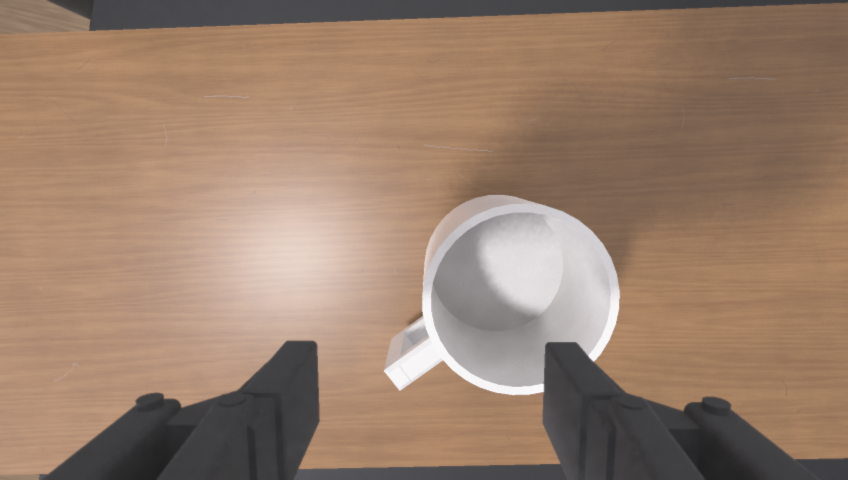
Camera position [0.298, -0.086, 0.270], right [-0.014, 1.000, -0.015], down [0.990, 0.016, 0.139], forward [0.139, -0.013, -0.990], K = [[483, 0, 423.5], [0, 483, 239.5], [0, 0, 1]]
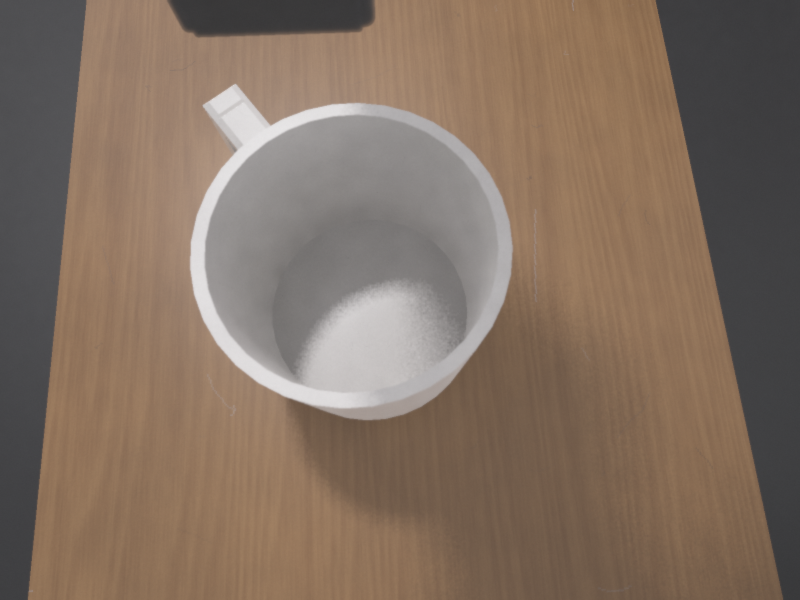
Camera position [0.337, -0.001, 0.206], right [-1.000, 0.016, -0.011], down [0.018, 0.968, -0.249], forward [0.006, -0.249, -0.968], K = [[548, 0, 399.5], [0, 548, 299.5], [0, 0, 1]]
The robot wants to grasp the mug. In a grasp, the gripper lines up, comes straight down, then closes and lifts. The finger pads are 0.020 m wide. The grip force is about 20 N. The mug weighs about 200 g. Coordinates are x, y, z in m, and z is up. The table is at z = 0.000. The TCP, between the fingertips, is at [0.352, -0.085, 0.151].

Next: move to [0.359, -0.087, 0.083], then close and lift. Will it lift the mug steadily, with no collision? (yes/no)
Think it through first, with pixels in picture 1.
Open fingertips: [355, 326] and [500, 327]
Their height above the table: 0.083 m
Way in: clear.
Between the pads: nothing. They close 0.007 m short of it.
Answer: no

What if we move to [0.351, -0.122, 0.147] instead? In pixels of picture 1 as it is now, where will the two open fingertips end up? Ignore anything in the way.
[185, 369] and [400, 370]

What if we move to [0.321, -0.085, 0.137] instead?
[329, 255] and [536, 256]
